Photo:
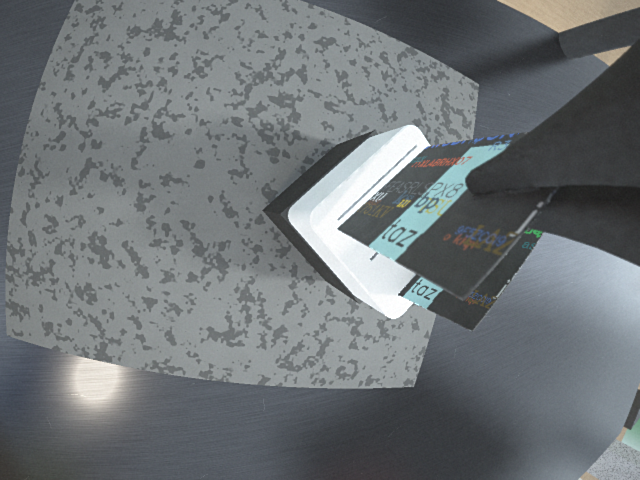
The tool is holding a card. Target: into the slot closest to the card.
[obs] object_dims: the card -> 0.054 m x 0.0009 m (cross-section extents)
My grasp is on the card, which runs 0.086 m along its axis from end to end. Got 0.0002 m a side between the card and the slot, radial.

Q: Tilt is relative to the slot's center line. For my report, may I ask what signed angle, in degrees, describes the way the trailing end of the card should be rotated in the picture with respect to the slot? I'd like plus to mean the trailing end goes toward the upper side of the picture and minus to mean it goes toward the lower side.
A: +2°

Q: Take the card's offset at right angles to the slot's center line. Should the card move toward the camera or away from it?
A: away

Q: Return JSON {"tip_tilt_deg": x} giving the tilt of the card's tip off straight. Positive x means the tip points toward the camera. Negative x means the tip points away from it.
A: {"tip_tilt_deg": -7}

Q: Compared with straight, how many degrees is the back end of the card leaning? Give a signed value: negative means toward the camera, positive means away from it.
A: -7°

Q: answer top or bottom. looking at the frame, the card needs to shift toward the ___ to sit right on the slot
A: top
